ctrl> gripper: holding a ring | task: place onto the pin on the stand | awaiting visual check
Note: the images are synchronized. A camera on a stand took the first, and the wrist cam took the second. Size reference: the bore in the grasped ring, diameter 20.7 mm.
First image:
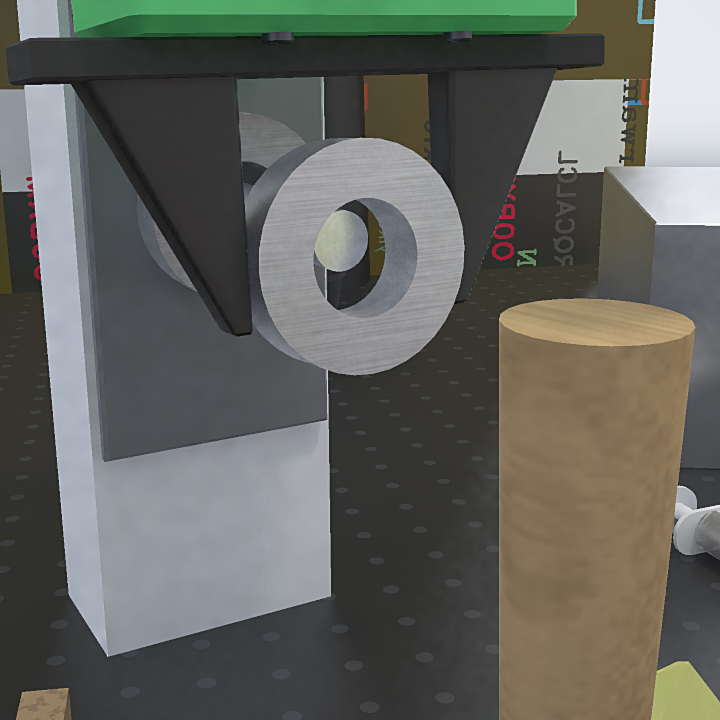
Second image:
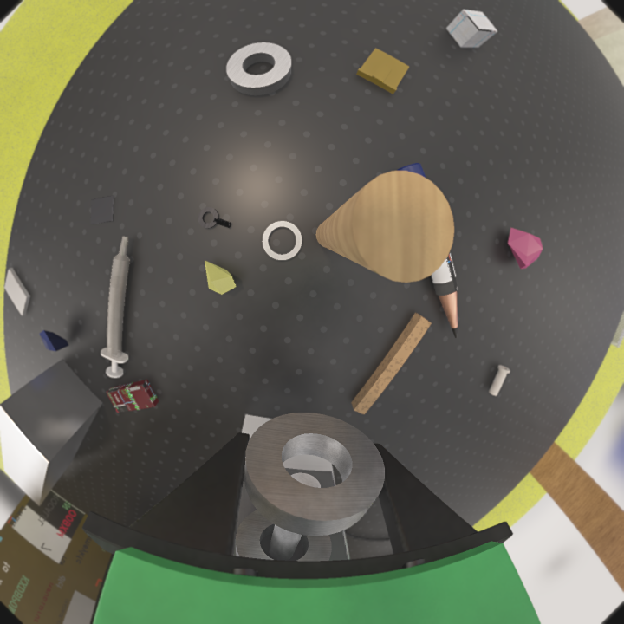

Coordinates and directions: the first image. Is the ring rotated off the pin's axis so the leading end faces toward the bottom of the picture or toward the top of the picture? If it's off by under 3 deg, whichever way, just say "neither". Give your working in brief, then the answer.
Leading end at (336, 253)
10 mm back along its center line: (363, 257)
If it were straight, that would be at (363, 262)
The difference has a component of 4.8 px toward the top of the picture
At about 5.8 px/mm, that's 4.8 / 5.8 = 0.8 mm
Its rear end leans asin(0.8 / 10) = 5° that way, so its leading end points toward the bottom of the picture
Final answer: Down
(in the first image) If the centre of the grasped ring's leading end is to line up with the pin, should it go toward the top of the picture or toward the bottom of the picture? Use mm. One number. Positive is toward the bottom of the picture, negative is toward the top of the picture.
-2.4
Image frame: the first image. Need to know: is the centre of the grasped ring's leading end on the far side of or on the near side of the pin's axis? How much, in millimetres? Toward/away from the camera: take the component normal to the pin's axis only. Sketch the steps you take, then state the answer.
The first image: leading end at (336, 253), pin at (341, 241)
The second image: leading end at (310, 478), pin at (303, 485)
Let g be the gap along the axis, d the offset away from the first image's camera, and s the offset downward in the first image
s ≈ 2.4 mm
In the first image it looks -0.2 mm out along the axis: 0.5 g + 0.87 d - 0.01 s = -0.2
In the second image it looks 2.9 mm out along the axis: 0.62 g + 0.08 d + 0.78 s = 2.9
Solving: g = 1.8 mm, d = -1.2 mm
Final answer: Near side, 1.2 mm
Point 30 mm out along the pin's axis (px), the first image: (430, 269)
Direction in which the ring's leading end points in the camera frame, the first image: [-0.49, -0.16, 0.86]
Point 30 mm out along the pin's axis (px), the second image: (324, 414)
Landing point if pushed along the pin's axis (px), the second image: (309, 482)
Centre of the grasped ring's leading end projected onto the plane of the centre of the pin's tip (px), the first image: (331, 251)
